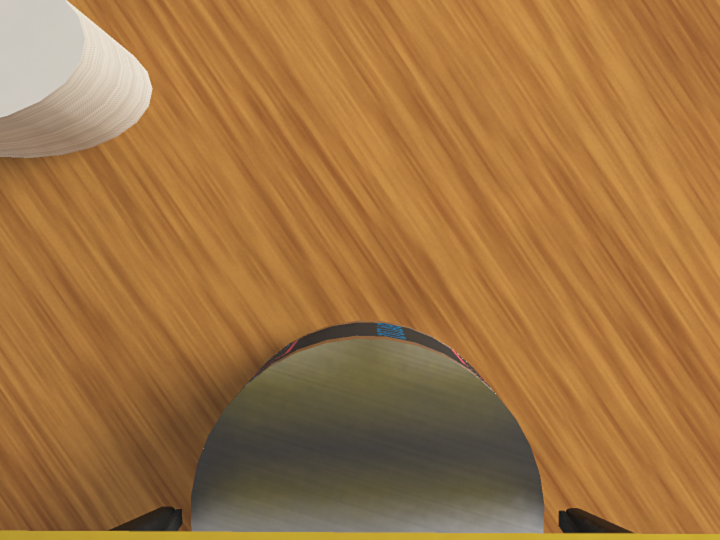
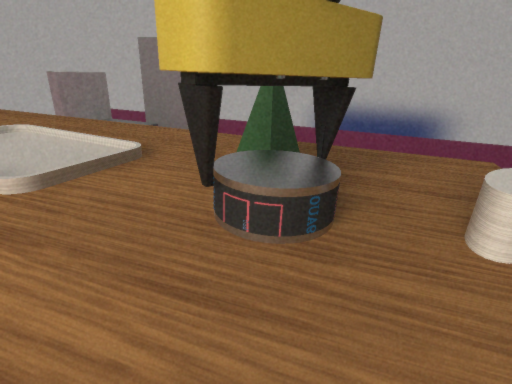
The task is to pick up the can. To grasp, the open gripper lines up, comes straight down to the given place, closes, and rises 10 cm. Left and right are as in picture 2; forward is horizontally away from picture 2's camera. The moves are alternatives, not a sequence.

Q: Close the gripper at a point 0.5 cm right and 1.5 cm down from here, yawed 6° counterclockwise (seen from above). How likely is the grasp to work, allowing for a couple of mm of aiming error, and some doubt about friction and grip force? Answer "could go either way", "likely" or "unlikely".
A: could go either way

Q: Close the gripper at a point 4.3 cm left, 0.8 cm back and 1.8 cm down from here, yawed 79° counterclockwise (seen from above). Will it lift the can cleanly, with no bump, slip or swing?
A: No.

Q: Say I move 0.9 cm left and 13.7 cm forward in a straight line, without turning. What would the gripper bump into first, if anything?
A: The can
